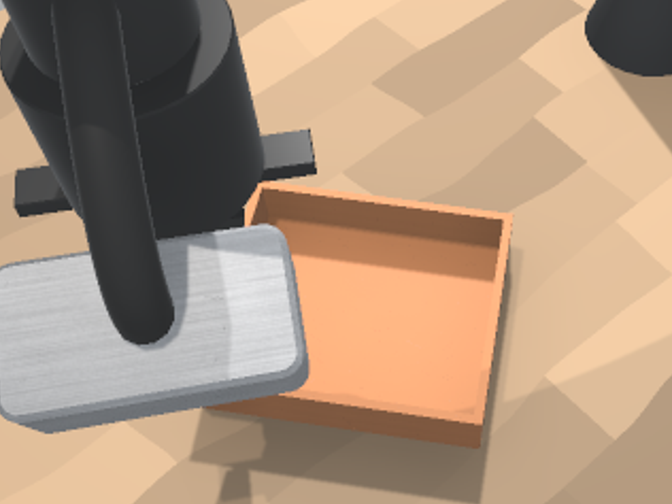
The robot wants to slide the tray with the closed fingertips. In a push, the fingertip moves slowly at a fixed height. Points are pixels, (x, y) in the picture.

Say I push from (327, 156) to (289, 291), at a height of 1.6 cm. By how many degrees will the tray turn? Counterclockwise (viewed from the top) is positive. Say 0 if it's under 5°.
29
